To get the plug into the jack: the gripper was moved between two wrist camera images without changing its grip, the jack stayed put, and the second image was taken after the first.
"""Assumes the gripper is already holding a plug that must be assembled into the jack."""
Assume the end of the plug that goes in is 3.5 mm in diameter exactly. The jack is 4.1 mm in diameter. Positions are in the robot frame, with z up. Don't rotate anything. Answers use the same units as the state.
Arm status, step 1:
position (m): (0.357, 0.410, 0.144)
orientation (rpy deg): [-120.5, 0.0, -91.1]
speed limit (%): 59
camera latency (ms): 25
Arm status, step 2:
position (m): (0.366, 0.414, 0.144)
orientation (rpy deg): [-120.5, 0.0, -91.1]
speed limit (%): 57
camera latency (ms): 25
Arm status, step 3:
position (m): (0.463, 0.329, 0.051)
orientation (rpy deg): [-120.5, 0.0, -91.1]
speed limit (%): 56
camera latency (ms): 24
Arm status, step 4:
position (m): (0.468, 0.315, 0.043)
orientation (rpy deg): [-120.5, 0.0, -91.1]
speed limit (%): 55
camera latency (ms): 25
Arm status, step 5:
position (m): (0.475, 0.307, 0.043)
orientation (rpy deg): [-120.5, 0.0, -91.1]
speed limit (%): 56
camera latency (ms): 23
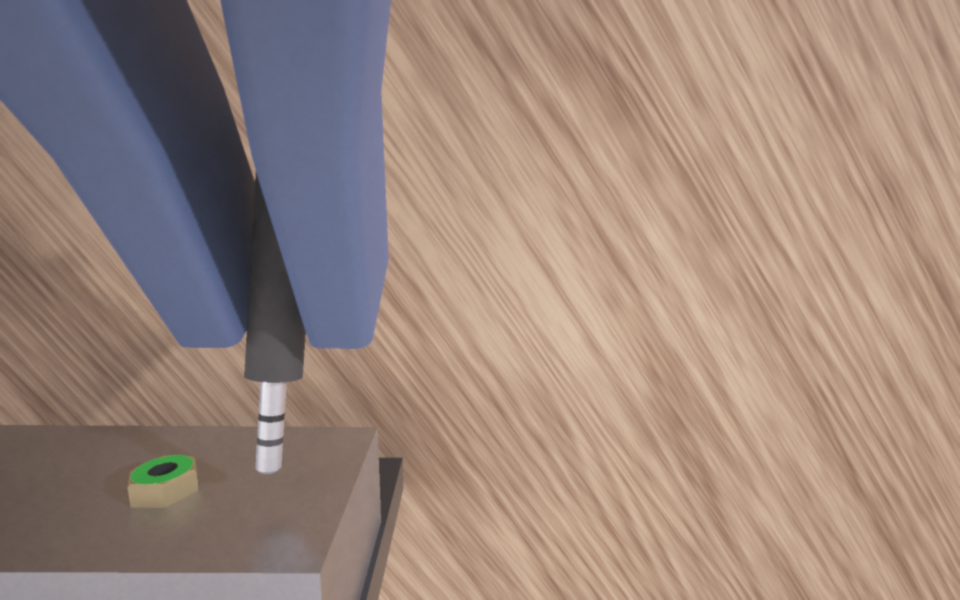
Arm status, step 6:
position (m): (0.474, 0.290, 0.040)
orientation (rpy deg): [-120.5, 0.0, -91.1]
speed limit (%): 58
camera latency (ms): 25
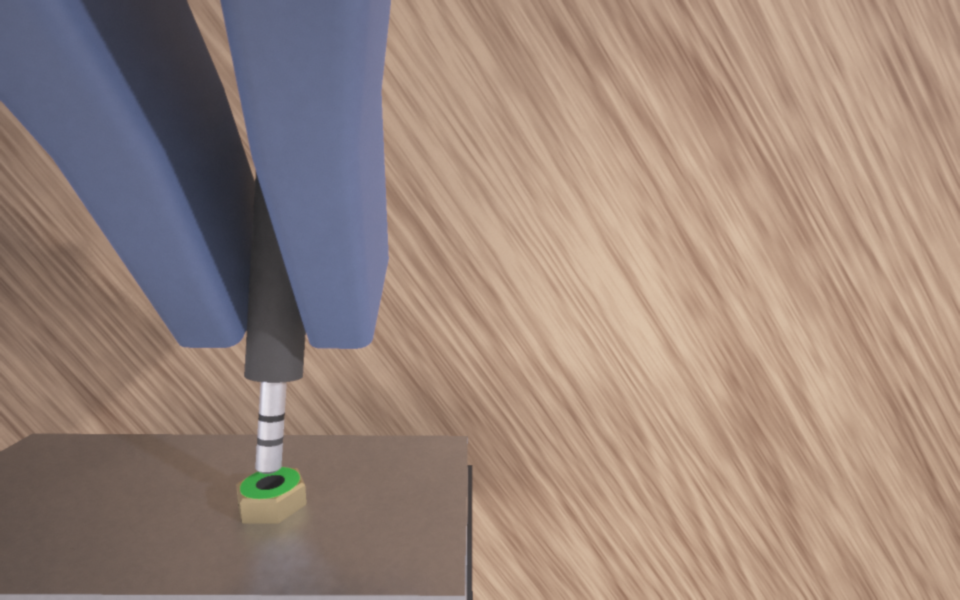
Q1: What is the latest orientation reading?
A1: [-120.5, 0.0, -91.1]
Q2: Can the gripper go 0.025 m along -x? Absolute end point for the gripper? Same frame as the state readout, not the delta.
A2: (0.449, 0.290, 0.040)
